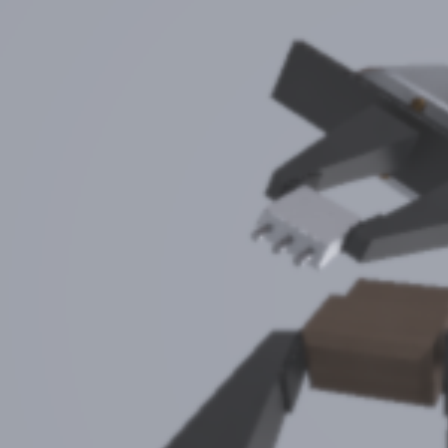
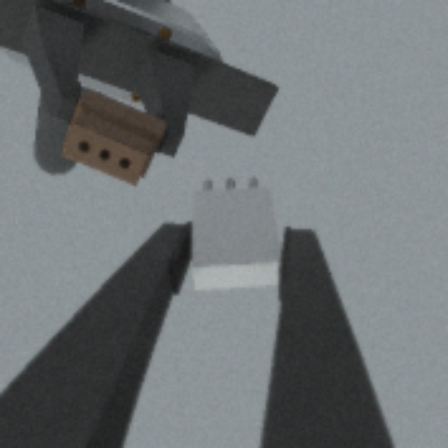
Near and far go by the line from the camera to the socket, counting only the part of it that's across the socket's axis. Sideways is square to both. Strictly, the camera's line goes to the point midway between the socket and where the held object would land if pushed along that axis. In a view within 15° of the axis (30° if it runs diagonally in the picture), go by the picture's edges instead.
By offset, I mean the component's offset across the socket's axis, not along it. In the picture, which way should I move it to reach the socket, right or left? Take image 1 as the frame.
right
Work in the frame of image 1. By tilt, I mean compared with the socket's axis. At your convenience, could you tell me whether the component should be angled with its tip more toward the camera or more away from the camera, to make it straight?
Away
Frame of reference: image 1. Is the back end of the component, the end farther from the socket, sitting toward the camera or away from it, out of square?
Away from it
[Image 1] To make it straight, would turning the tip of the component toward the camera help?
No
